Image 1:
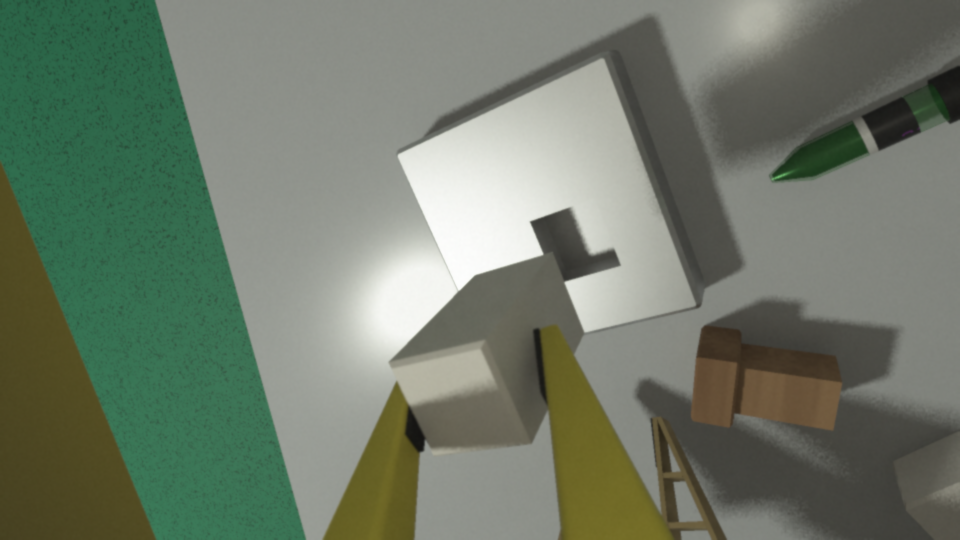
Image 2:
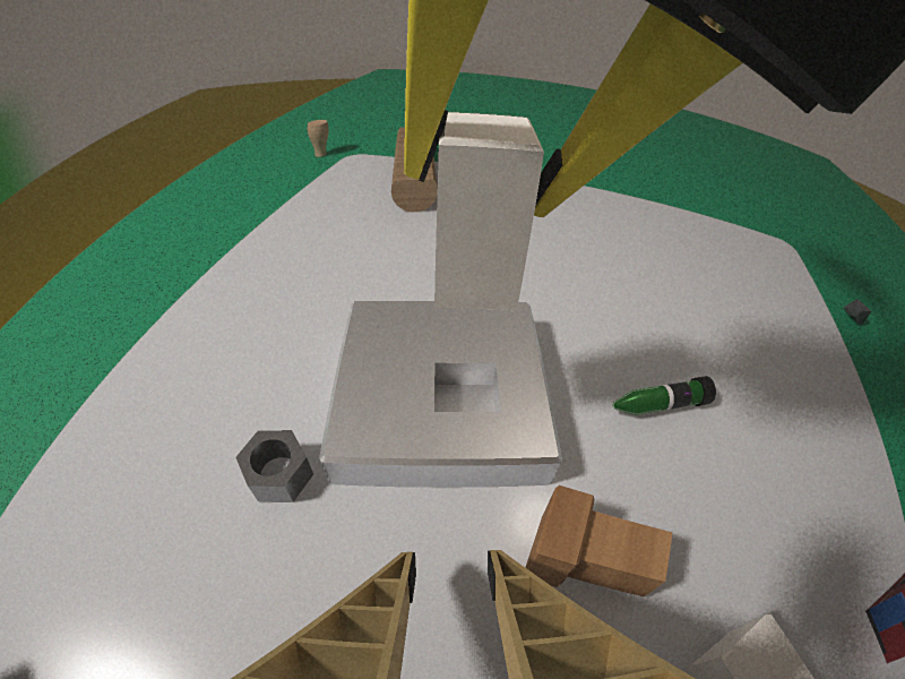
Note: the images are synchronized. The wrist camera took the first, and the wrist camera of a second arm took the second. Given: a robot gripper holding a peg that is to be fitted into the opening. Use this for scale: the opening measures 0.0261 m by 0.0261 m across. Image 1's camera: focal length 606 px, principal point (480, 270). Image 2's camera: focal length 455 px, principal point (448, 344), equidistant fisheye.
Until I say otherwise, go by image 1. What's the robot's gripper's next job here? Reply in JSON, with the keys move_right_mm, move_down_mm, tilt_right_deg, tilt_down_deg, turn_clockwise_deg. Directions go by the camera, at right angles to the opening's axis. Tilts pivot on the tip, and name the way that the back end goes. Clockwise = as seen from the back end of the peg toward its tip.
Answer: {"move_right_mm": -0.4, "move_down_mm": -0.9, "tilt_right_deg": -2, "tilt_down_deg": -1, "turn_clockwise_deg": -2}
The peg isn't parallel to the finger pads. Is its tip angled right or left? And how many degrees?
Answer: Right, 16°
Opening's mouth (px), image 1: (574, 243)
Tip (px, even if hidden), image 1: (529, 301)
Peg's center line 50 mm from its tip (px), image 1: (463, 395)
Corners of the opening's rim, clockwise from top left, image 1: (529, 221), (594, 198), (621, 265), (555, 284)
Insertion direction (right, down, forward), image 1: [0.39, -0.35, 0.85]
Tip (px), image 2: (474, 285)
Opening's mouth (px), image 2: (466, 386)
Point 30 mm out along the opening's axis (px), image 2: (470, 332)
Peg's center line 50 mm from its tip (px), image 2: (488, 140)
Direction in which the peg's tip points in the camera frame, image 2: [-0.04, 0.70, 0.72]
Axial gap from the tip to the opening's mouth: 52 mm
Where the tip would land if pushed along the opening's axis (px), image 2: (466, 388)
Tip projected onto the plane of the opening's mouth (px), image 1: (575, 245)
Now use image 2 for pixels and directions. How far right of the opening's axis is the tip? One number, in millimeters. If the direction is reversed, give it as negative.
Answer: 0
